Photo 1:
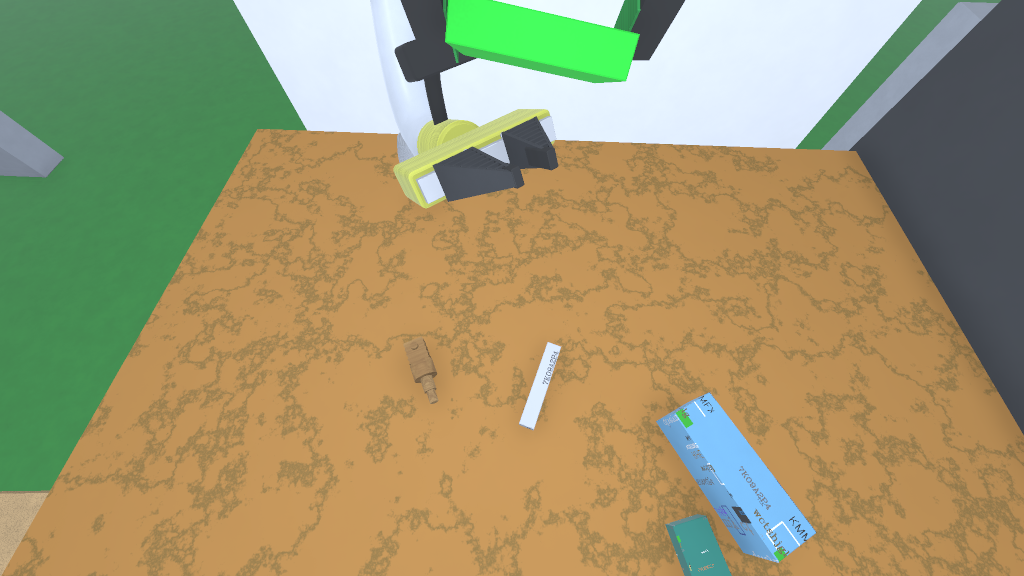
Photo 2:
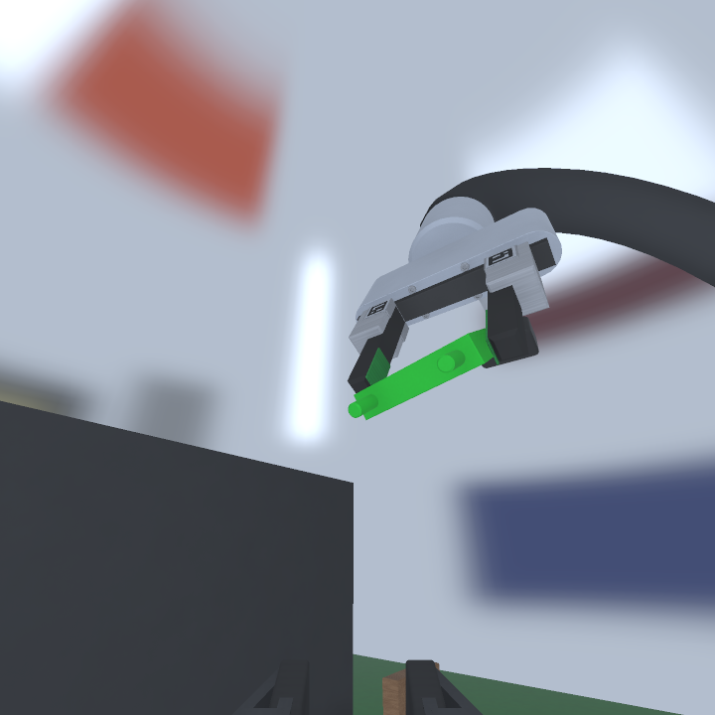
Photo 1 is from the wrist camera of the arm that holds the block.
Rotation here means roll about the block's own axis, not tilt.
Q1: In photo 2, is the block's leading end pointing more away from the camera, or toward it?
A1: Toward

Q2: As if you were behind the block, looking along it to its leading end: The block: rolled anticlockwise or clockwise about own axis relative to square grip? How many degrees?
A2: 10° clockwise
